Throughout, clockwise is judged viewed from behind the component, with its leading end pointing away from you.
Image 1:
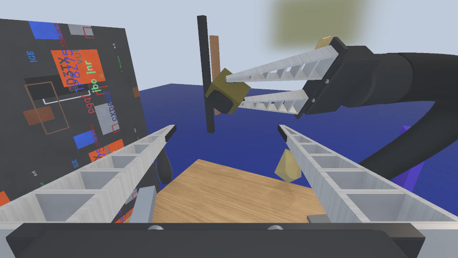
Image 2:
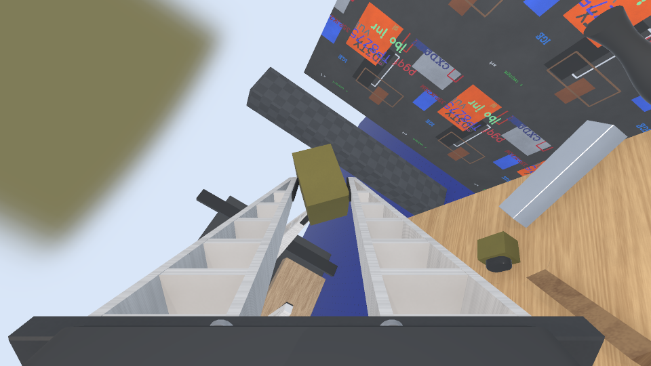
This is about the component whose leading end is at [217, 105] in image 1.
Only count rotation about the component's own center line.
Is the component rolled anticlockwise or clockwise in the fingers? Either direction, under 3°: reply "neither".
Anticlockwise
